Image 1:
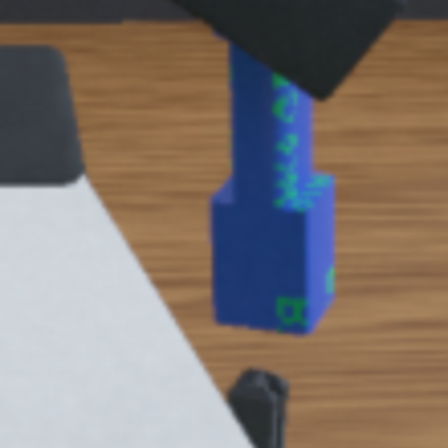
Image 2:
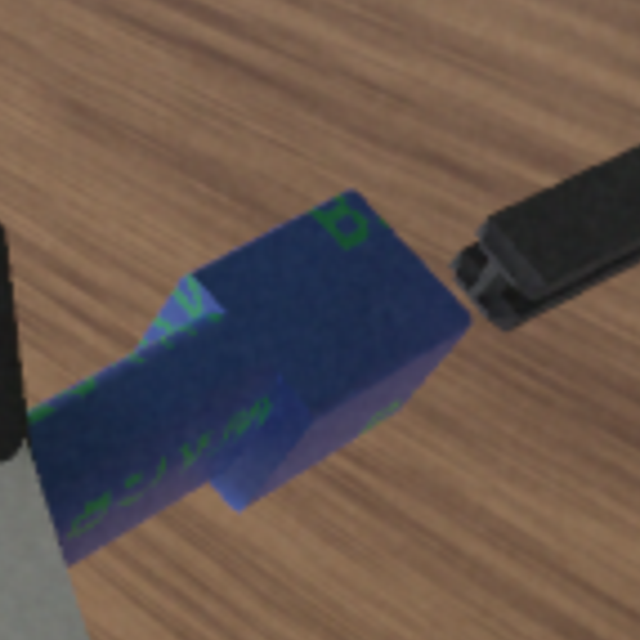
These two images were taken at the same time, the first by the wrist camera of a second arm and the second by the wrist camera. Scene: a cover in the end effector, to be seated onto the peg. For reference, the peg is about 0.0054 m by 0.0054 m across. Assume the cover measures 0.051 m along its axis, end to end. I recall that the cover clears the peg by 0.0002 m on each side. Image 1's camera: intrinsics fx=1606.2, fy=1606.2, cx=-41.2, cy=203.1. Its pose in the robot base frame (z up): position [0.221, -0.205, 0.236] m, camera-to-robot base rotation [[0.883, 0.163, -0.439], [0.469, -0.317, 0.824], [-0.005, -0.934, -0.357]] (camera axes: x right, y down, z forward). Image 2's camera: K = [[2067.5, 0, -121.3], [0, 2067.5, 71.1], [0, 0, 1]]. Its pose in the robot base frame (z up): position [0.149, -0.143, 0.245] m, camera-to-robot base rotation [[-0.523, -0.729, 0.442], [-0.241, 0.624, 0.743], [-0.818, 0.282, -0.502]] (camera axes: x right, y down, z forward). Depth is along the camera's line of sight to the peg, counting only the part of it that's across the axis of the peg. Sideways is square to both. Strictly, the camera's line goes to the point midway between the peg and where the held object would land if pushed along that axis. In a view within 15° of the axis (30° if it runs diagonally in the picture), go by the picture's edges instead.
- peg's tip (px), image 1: (258, 377)
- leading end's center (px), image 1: (274, 311)
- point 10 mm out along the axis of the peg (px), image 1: (264, 294)
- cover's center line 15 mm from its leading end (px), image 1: (272, 179)
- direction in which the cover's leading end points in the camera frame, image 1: [0.09, 0.93, 0.36]
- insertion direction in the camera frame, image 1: [0.00, 0.93, 0.36]
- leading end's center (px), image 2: (375, 300)
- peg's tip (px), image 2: (484, 281)
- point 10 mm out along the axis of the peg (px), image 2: (369, 338)
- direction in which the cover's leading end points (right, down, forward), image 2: [0.77, -0.31, 0.56]
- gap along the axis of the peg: 9 mm
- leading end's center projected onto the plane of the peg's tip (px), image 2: (475, 251)
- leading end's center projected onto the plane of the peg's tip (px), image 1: (269, 384)

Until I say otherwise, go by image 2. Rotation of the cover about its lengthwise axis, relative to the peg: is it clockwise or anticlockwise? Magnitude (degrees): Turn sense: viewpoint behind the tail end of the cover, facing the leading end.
1 deg anticlockwise

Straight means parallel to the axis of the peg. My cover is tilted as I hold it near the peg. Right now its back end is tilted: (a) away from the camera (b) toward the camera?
b

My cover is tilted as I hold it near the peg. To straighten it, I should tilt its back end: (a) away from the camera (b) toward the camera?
a

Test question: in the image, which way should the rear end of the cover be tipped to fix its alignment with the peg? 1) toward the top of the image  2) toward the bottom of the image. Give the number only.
1

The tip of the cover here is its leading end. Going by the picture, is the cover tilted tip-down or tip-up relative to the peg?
tip-up

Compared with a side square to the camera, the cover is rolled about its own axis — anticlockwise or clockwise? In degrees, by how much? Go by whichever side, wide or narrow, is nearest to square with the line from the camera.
15 deg anticlockwise

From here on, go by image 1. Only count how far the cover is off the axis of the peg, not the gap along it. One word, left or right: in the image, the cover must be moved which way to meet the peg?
left
